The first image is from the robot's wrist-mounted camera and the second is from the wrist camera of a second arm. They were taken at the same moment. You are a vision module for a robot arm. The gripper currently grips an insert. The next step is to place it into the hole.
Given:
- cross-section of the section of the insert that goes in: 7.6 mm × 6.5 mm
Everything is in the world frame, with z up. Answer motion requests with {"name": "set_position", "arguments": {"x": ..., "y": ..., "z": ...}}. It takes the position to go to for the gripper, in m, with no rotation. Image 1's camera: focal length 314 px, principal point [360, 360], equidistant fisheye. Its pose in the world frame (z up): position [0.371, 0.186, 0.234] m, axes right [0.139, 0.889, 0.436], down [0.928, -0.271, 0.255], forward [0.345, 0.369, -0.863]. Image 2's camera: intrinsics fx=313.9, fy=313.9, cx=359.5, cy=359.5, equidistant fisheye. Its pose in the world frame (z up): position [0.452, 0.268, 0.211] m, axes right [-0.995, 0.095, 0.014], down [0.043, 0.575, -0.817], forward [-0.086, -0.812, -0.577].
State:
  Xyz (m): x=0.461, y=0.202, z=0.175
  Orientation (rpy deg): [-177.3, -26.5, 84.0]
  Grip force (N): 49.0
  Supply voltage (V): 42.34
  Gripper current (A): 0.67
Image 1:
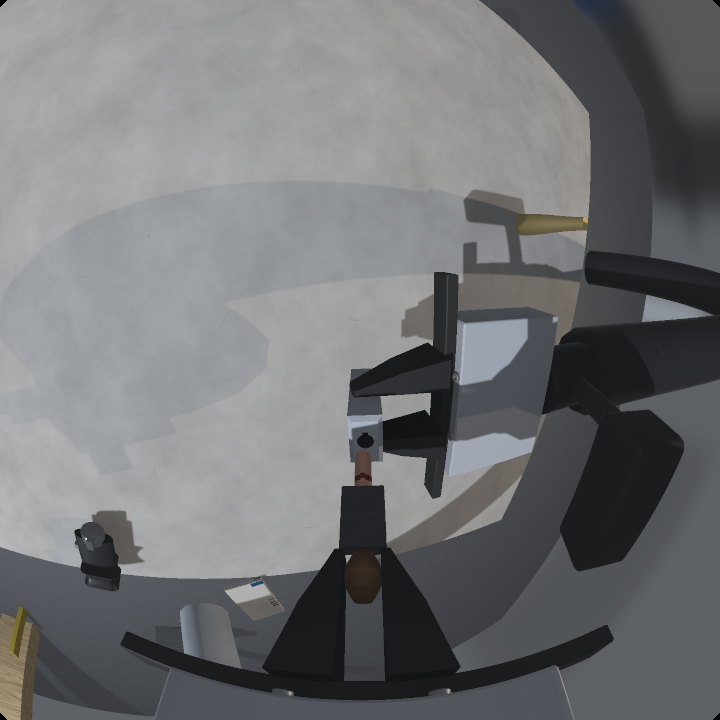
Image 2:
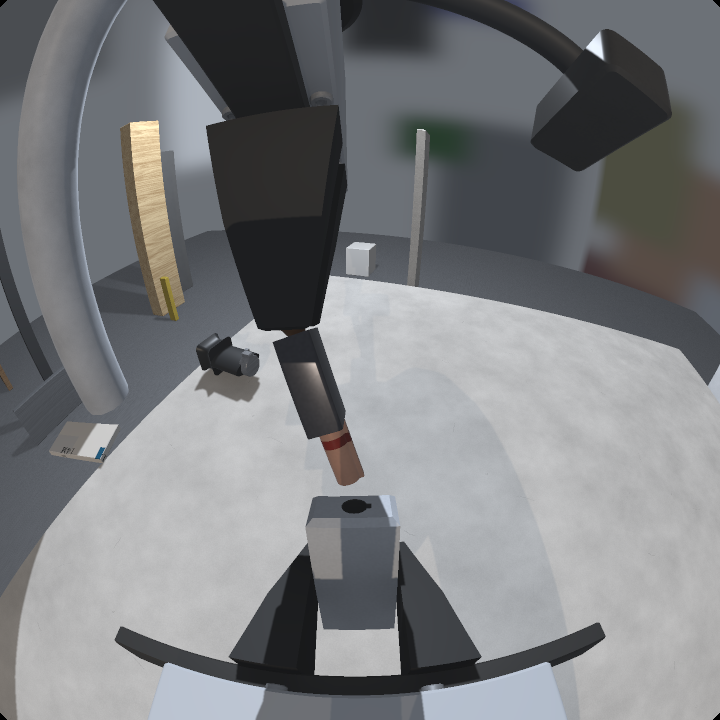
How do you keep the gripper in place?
{"name": "set_position", "arguments": {"x": 0.461, "y": 0.202, "z": 0.175}}

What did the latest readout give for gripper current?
0.67 A
